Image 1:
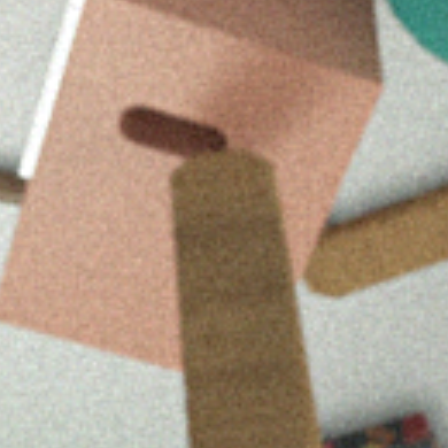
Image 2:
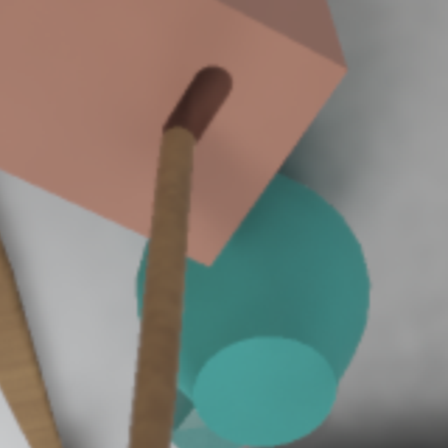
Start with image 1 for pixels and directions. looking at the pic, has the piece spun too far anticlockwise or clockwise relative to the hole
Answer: anticlockwise

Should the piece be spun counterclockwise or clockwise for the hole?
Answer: Clockwise

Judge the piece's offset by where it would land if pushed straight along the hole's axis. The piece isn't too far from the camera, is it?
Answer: Yes, it is.

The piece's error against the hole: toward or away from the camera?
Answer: Away

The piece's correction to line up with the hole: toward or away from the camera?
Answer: Toward

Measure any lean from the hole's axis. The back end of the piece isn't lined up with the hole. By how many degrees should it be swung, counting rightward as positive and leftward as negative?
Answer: -6.3°

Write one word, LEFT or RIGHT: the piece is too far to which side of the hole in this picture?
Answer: RIGHT

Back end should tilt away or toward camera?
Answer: toward

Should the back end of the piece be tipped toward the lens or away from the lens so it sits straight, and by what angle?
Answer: Toward the lens, 2.6°
